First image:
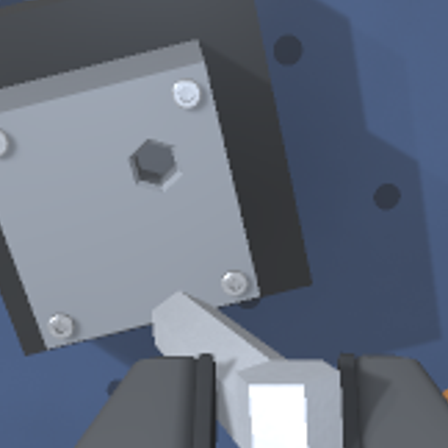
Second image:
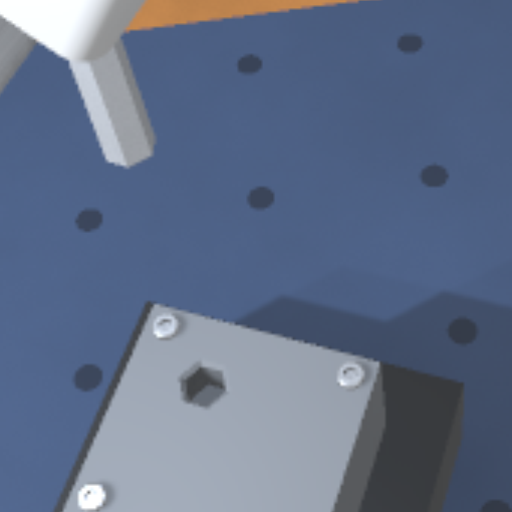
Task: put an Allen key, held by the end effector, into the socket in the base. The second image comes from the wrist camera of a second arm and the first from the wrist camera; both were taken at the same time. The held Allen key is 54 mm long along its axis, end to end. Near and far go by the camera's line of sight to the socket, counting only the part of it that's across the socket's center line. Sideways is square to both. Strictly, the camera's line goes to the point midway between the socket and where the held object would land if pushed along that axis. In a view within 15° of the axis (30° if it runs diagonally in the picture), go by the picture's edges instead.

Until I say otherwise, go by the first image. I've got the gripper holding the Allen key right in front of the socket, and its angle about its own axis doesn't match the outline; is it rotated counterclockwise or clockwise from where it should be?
It's rotated 11° clockwise from where it should be.
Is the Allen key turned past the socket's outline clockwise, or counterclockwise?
clockwise
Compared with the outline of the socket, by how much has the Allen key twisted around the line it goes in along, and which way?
Clockwise, 11°.
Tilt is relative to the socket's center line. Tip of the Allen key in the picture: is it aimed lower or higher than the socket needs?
lower
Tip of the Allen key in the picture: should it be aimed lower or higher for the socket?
higher
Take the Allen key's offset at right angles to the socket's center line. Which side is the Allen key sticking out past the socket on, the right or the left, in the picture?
right
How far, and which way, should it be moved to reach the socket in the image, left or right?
3.5 mm left
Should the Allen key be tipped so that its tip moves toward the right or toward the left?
Its tip should move toward the right.
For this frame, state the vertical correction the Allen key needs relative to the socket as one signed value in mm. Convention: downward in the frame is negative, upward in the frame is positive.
-1.0 mm
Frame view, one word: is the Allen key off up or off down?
up
